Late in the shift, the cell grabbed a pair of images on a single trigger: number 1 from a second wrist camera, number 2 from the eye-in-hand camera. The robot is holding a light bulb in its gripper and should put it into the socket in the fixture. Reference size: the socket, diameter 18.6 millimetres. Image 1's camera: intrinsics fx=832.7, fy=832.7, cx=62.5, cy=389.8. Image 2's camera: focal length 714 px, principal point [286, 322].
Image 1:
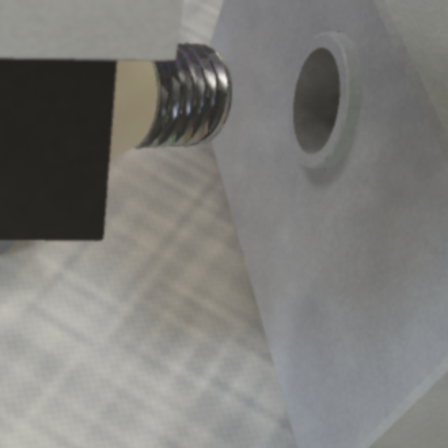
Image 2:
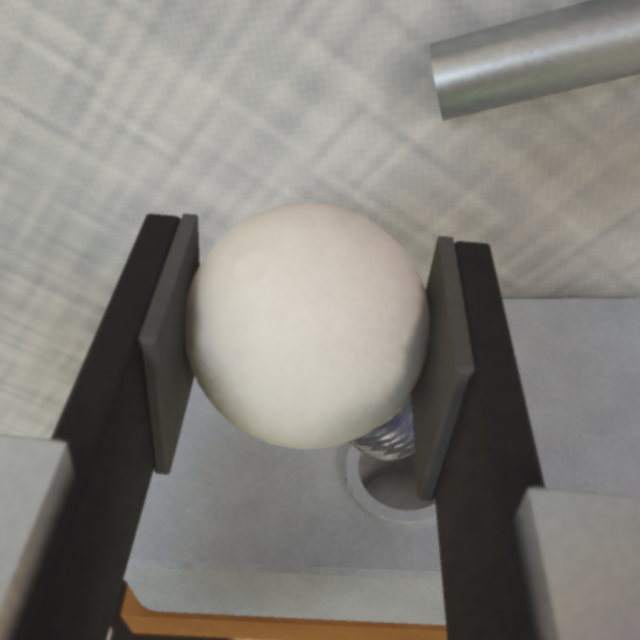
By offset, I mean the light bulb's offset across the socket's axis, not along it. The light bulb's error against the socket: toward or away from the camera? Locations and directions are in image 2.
Toward

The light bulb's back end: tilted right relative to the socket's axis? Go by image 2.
no

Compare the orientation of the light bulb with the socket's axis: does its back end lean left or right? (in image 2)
left

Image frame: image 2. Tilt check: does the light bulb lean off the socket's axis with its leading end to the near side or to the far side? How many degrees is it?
18° to the far side

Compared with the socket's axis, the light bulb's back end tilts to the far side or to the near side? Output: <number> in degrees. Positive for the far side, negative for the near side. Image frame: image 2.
-18
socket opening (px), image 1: [315, 102]
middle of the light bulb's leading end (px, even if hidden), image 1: [200, 96]
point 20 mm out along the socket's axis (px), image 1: [211, 101]
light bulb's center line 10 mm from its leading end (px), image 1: [156, 96]
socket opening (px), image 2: [405, 467]
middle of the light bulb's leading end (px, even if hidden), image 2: [391, 413]
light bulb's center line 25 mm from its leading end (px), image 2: [338, 358]
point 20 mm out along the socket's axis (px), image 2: [408, 408]
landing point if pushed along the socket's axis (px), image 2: [389, 485]
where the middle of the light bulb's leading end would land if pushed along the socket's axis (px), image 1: [328, 97]

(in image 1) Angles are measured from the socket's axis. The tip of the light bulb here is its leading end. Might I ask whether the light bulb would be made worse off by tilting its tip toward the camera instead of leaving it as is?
No

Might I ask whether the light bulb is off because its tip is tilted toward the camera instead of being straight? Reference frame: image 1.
No
